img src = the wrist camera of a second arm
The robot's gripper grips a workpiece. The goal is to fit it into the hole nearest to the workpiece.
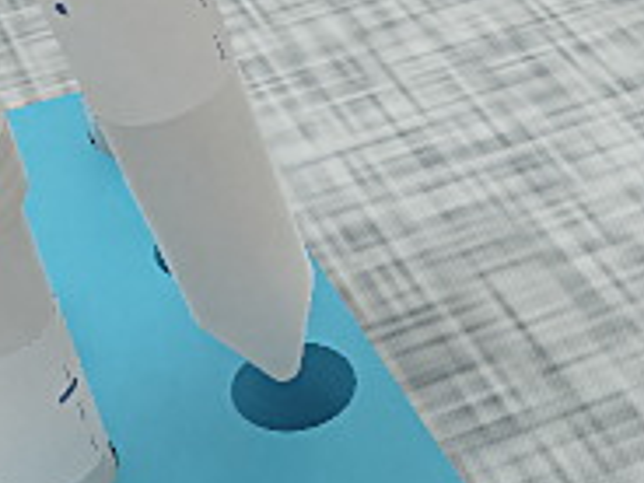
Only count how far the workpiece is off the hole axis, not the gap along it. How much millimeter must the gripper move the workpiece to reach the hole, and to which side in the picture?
1.0 mm to the right

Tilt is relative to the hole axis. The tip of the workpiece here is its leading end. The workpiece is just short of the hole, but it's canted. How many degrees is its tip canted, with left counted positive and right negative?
-9°
